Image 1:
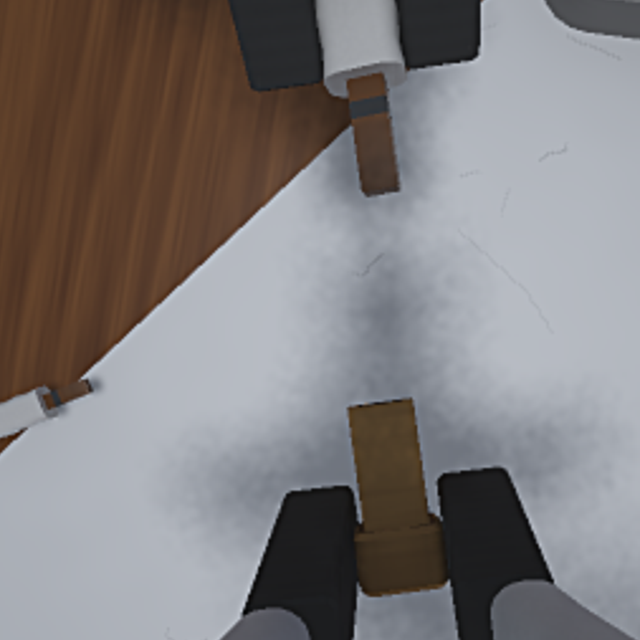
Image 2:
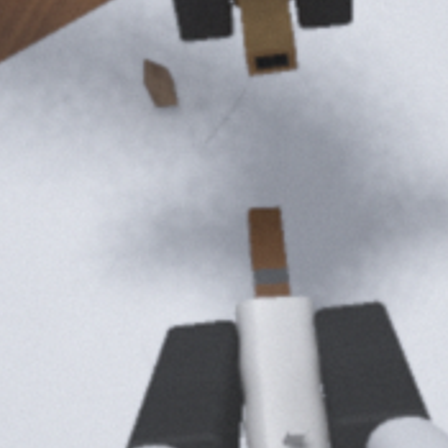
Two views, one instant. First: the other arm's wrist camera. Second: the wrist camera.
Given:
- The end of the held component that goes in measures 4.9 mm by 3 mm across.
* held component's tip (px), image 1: (381, 191)
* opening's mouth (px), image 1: (380, 403)
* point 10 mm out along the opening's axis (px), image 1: (369, 328)
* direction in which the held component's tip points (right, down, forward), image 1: [0.14, 0.99, 0.00]
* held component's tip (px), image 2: (263, 211)
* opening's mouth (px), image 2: (271, 61)
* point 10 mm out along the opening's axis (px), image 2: (278, 111)
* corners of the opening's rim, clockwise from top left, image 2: (255, 57), (286, 53), (288, 65), (257, 69)
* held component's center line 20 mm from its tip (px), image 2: (277, 343)
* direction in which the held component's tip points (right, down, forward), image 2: [-0.09, -0.88, 0.47]
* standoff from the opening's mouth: 27.6 mm
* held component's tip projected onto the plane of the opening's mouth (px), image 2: (247, 63)
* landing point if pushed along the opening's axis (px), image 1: (410, 399)
